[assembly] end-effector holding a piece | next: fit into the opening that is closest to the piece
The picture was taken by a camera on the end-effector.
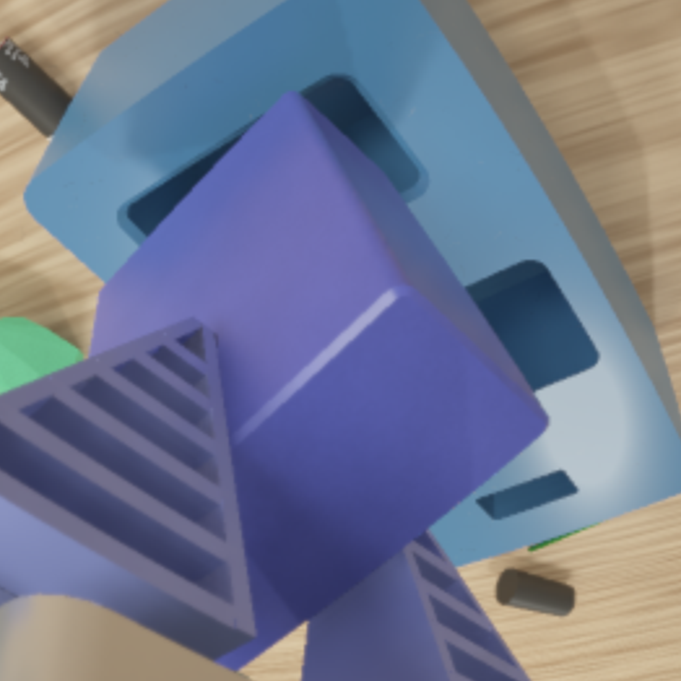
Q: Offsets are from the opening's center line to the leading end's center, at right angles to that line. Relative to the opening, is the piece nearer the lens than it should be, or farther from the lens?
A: Nearer
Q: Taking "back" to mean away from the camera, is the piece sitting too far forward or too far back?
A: too far forward
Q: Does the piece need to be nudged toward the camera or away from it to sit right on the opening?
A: Away from it
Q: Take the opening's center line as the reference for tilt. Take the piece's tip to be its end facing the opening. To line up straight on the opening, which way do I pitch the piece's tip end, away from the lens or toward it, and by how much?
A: Toward the lens, 17°
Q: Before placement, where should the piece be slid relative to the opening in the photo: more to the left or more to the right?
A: It should be slid more to the right.
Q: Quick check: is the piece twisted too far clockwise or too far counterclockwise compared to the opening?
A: counterclockwise
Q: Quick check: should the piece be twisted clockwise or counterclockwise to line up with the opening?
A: clockwise
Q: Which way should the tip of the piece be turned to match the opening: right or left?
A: Right
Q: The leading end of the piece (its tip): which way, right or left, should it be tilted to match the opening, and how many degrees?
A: Right, 9°
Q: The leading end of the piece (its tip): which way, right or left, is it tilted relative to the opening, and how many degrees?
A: Left, 9°
